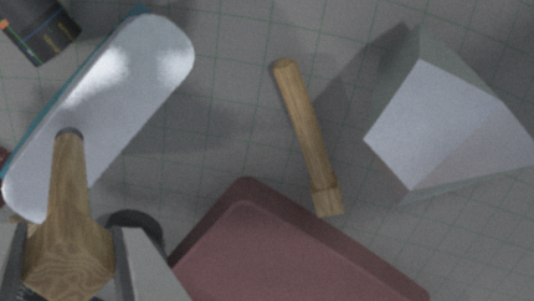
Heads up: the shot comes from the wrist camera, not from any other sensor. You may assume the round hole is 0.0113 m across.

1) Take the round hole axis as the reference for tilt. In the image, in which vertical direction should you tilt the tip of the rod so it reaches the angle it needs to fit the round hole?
Down

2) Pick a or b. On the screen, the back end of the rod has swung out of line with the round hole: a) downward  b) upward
a

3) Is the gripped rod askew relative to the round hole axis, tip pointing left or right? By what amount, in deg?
Left, 1°

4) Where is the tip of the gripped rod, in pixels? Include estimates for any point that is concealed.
(68, 146)

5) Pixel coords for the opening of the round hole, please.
(69, 141)

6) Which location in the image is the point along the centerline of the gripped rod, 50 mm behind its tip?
(68, 208)

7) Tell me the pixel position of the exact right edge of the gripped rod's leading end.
(80, 146)

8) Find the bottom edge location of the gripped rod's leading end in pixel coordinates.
(68, 157)

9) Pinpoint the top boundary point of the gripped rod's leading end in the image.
(68, 135)

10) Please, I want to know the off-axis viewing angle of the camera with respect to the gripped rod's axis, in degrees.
18°

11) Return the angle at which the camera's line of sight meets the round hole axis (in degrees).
15°

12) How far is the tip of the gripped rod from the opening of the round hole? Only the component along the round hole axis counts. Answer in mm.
Can't tell exactly when looking along the axis: about 0 to 17 mm. A side view would help.

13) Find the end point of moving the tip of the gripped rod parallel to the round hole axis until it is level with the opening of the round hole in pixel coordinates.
(69, 136)

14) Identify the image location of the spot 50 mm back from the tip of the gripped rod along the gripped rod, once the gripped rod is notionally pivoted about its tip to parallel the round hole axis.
(65, 199)

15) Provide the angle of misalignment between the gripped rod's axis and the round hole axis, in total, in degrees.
3°
